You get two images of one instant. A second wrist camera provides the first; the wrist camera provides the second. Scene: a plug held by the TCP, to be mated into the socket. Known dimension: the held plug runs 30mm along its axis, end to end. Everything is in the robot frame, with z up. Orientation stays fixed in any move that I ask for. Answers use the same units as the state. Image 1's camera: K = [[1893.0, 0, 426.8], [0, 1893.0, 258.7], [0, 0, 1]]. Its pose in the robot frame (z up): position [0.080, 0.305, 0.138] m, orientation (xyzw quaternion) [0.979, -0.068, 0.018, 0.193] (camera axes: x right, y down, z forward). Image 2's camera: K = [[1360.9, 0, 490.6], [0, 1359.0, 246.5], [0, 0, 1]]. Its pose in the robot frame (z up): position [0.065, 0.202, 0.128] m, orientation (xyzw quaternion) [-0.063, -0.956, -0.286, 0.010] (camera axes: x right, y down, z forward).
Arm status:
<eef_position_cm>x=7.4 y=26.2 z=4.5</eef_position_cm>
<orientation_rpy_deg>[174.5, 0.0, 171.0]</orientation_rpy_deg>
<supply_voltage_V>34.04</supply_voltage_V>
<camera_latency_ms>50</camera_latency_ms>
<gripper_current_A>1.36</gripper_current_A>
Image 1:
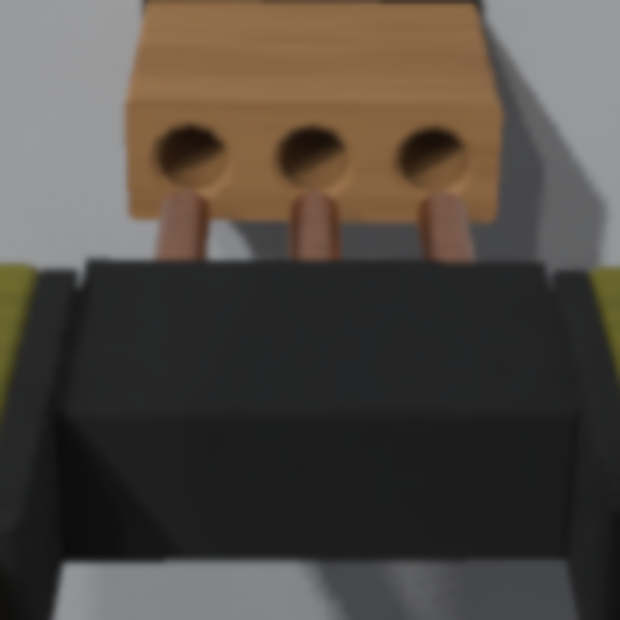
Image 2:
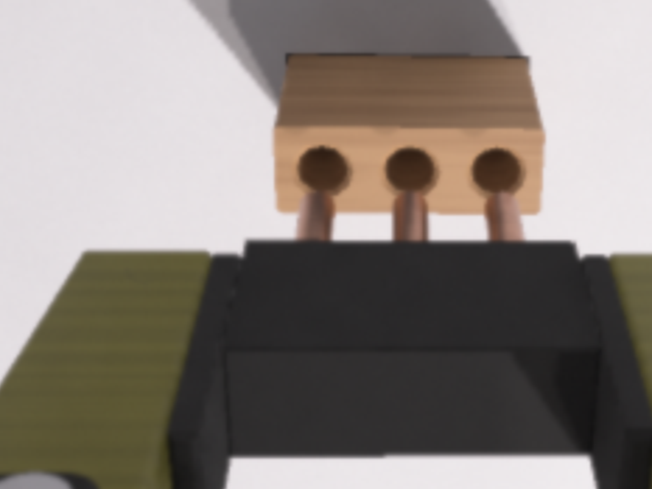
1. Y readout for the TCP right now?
26.2
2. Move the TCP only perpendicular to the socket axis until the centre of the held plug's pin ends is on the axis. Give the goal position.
x=7.4 y=26.2 z=4.5
